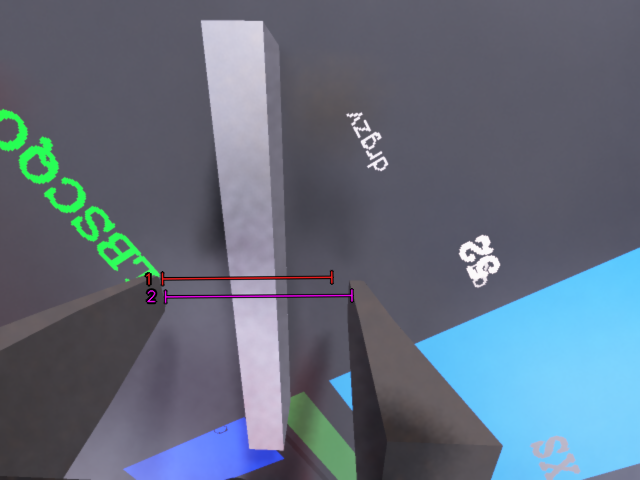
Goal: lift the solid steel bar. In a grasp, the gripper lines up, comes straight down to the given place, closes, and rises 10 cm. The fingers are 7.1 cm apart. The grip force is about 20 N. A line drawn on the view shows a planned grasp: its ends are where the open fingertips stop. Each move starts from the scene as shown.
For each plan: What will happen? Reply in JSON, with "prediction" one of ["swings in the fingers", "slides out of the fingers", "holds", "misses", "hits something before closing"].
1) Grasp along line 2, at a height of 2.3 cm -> {"prediction": "holds"}
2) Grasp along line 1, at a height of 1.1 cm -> {"prediction": "holds"}
